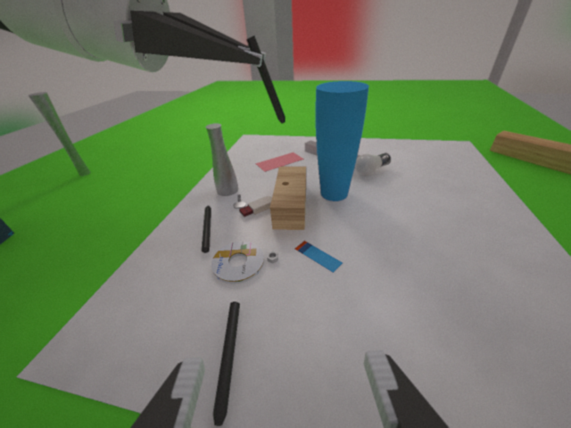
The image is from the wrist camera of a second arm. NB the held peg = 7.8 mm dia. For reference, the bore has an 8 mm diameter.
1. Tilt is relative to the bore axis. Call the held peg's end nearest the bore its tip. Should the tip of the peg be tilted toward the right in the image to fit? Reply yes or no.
no
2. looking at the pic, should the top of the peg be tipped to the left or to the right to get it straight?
right
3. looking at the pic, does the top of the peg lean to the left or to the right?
left
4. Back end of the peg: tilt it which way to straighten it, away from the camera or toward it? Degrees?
Toward the camera, 4°
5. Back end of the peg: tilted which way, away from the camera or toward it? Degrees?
Away from the camera, 4°
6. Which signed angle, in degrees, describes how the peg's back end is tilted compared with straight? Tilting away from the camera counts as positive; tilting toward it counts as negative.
+4°
